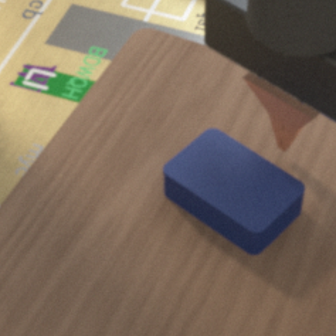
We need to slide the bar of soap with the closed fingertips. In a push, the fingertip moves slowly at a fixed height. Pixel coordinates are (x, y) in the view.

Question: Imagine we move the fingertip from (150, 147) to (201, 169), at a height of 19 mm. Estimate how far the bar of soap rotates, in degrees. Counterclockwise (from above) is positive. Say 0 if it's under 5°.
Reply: 0
